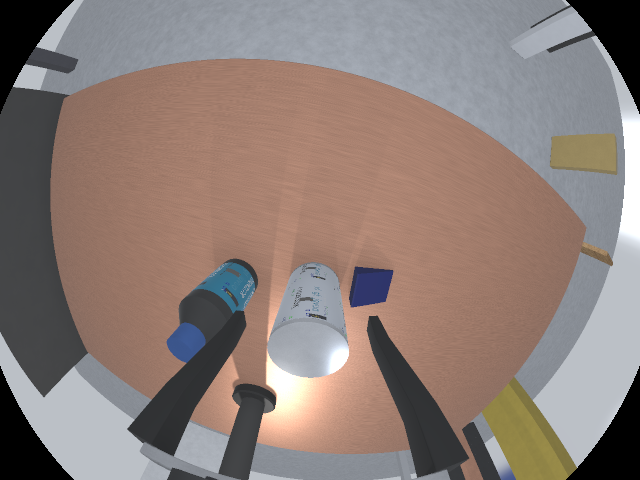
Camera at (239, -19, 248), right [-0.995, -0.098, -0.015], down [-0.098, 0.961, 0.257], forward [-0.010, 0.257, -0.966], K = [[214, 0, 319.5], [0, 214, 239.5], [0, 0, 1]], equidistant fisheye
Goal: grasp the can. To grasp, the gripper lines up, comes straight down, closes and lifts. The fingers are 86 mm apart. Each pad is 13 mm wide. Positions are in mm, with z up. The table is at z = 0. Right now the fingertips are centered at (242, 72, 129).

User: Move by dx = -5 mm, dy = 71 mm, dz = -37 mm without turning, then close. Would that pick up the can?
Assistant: No.
